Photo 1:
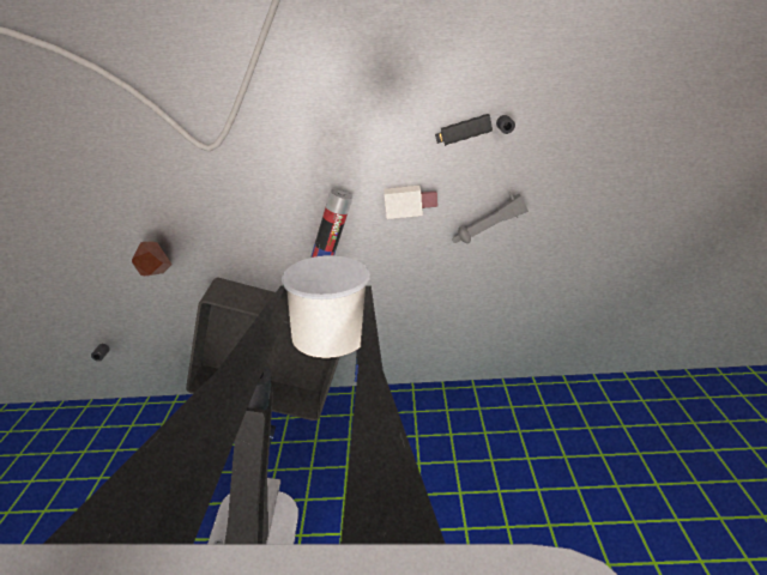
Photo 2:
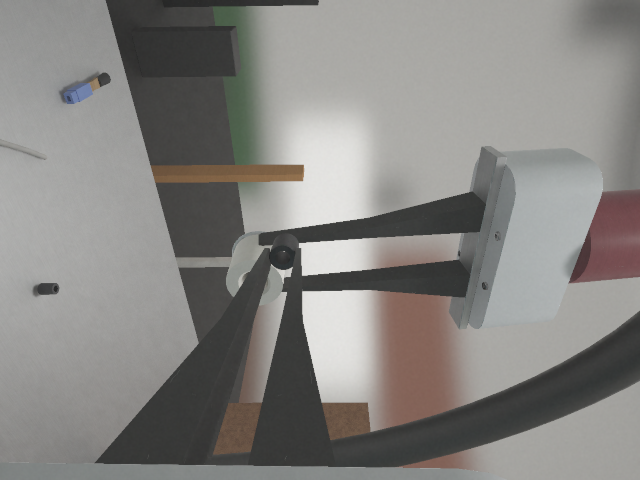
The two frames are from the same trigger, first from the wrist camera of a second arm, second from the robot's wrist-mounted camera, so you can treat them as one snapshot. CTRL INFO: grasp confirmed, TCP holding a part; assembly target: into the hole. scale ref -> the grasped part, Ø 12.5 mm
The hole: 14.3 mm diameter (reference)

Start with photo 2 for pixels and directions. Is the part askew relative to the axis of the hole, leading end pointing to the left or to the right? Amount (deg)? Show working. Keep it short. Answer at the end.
Leading end at [286, 245]
10 mm back along its center line: [284, 253]
If it were straight, that would be at [284, 256]
The difference has a component of 1.5 px to the left
At about 2.16 px/mm, that's 1.5 / 2.16 = 0.7 mm
Its rear end leans asin(0.7 / 10) = 4° that way, so its leading end points to the right
So: right, 4°
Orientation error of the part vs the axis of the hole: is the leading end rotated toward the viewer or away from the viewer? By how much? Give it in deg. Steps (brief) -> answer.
Leading end at [286, 245]
10 mm back along its center line: [284, 253]
If it were straight, that would be at [284, 256]
The difference has a component of 3.1 px toward the viewer
At about 1.8 px/mm, that's 3.1 / 1.8 = 1.7 mm
Its rear end leans asin(1.7 / 10) = 10° that way, so its leading end points away from the viewer
So: away, 10°
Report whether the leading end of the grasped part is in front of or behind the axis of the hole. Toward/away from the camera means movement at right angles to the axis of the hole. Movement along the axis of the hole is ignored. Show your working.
Photo 2: leading end at [286, 245], hole at [254, 283]
Photo 1: leading end at [254, 374], hole at [329, 334]
Let g be the gap along the axis, d the offset away from photo 2's camera, and s the offset to the right in photo 2
s ≈ 12.6 mm
In photo 2 it looks -20.9 mm out along the axis: 0.62 g + 0.78 d - 0.04 s = -20.9
In photo 1 it looks 12.6 mm out along the axis: 0.83 g - 0.05 d + 0.56 s = 12.6
Solving: g = 4.9 mm, d = -30.0 mm
So: in front
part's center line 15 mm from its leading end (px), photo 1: [252, 403]
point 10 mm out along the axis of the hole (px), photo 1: [331, 354]
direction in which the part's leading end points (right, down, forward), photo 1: [0.18, -0.85, -0.50]
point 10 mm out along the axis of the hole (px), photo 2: [251, 295]
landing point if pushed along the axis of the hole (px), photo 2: [286, 239]
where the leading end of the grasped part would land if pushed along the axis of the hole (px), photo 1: [252, 363]
